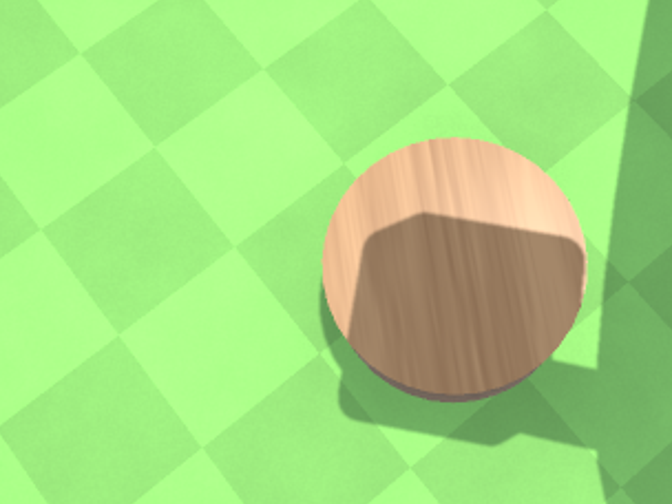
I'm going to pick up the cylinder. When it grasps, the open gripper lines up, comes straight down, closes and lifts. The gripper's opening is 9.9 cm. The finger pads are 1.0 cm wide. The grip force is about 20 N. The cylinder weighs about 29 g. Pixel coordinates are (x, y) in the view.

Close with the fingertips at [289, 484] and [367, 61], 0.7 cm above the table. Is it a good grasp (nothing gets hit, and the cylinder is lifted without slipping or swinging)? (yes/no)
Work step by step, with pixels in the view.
Way in: clear.
The fingers overlap it by 1.3 cm from their tips.
They only catch its edge, so the first finger pushes it aside.
Answer: no
